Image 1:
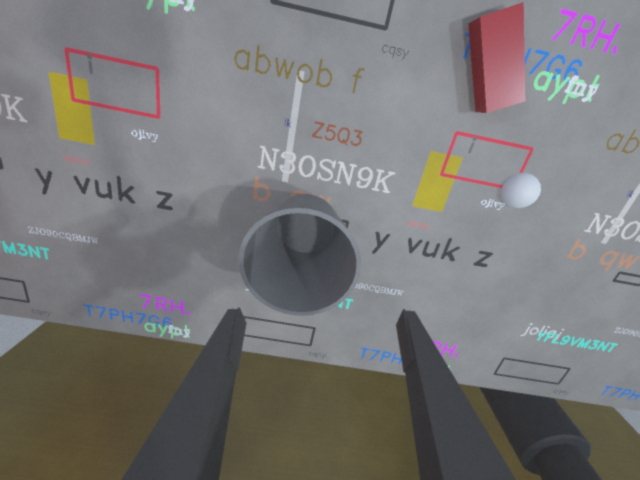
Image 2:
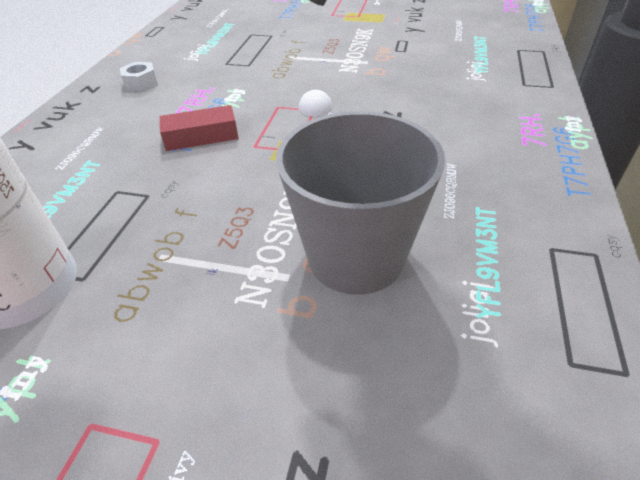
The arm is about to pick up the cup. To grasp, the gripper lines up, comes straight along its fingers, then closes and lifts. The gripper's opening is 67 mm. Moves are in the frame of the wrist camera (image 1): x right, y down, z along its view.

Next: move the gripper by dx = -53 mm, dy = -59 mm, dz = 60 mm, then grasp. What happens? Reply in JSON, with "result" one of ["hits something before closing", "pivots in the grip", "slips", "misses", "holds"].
{"result": "misses"}
